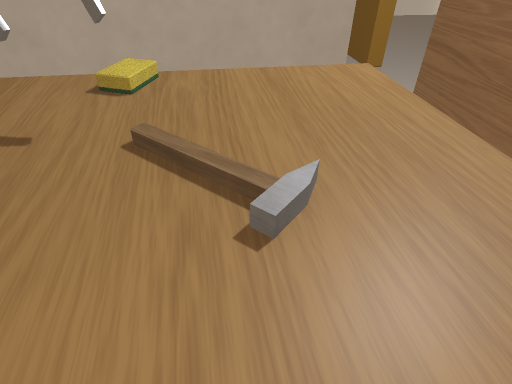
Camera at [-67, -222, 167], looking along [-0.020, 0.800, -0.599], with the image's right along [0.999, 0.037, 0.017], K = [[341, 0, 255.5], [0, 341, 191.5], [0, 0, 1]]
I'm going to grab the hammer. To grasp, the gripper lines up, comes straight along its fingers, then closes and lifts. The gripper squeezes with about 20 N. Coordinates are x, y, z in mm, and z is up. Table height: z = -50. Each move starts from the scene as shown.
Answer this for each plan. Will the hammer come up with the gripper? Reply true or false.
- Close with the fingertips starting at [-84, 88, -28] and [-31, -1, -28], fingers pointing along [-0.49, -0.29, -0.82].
false
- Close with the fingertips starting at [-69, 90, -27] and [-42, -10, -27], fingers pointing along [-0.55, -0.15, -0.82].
false
